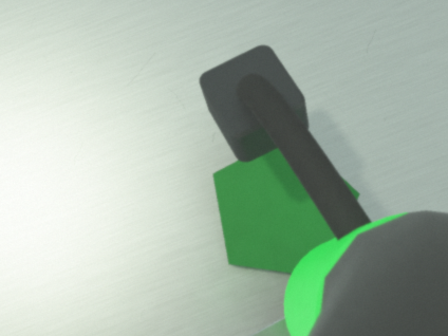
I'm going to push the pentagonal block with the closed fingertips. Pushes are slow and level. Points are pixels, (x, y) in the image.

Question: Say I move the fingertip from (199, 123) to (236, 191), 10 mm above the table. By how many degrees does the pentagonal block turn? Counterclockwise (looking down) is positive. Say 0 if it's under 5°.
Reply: 12
